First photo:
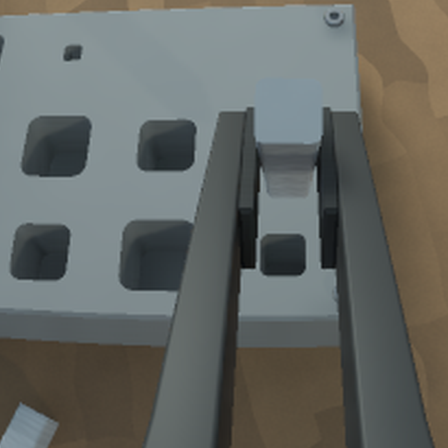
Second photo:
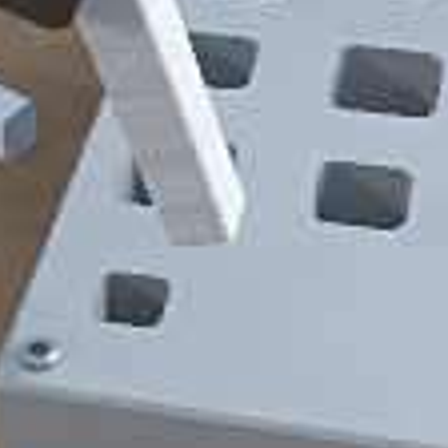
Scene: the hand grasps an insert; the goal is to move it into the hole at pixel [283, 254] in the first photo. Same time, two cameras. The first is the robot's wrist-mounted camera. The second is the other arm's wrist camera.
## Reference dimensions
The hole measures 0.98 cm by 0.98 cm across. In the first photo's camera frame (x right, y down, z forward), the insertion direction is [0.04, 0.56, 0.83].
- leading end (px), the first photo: (288, 176)
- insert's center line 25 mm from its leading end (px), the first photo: (288, 155)
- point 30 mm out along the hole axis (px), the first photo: (276, 196)
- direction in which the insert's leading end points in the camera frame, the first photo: [0.00, 0.28, 0.96]
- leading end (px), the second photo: (207, 221)
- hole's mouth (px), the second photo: (130, 299)
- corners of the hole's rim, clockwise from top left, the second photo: (104, 269), (174, 279), (158, 329), (86, 319)
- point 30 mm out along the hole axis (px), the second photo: (122, 108)
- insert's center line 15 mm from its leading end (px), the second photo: (168, 121)
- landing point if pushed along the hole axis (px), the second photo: (206, 319)
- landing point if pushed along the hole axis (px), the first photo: (291, 209)
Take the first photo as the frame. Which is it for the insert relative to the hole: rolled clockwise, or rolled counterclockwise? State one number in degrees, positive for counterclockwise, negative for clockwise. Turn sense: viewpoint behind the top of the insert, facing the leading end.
-1
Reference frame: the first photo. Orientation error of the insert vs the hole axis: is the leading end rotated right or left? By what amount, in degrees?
0 degrees
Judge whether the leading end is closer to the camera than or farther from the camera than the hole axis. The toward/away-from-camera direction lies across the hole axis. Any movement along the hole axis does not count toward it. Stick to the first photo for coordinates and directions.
farther
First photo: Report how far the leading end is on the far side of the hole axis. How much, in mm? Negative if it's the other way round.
10
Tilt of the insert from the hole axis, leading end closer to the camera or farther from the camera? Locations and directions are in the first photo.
farther
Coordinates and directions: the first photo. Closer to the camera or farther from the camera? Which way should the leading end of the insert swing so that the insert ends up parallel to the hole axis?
closer
